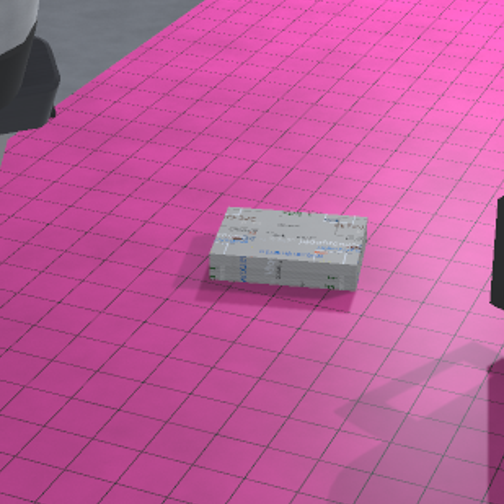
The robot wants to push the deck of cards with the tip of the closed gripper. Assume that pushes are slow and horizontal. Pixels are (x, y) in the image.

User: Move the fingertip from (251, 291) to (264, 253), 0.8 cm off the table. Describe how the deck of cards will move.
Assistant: It slides, and turns clockwise by about 15° (seen from above).
